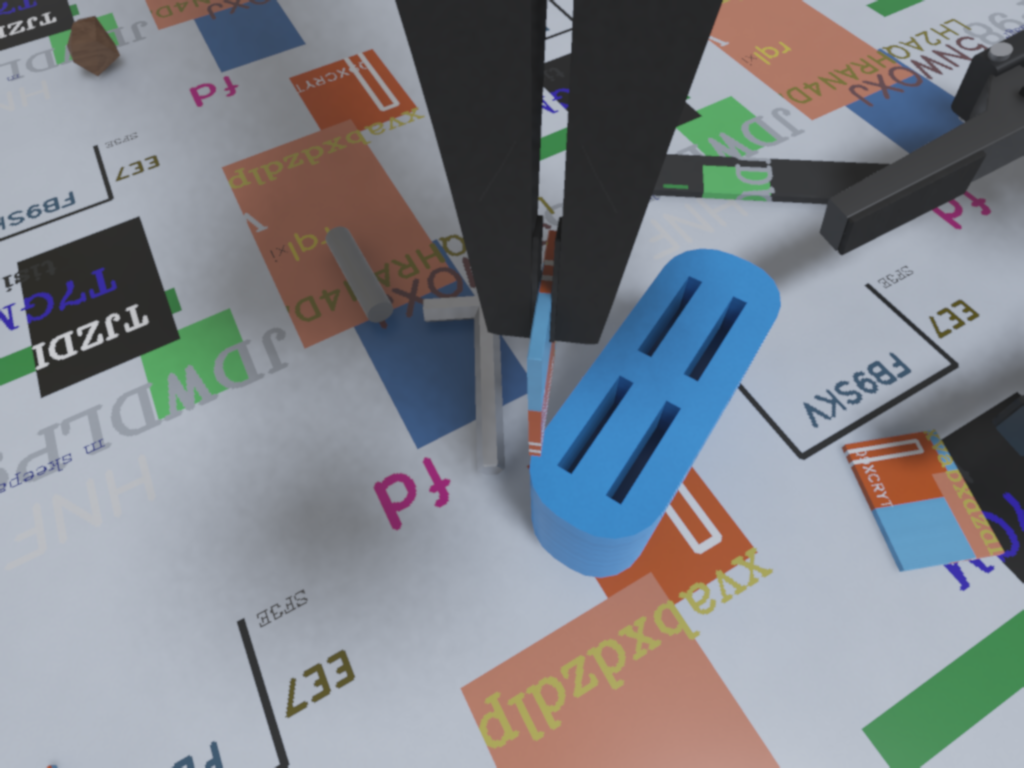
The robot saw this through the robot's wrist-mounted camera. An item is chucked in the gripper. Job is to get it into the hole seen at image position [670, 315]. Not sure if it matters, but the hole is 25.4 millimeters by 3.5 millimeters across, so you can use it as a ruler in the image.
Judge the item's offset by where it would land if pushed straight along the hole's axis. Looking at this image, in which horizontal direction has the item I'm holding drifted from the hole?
To the left.
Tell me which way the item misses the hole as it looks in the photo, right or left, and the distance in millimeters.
Left, 22.6 millimeters
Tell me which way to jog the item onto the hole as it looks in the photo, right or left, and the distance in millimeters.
Right, 22.6 millimeters
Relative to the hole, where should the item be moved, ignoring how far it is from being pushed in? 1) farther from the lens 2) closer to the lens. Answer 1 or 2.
1
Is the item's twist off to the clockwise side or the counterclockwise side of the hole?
counterclockwise
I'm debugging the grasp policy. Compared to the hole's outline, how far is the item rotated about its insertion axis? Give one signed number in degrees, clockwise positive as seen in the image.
-26°
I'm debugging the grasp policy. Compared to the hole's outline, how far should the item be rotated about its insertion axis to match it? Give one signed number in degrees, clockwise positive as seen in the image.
26°
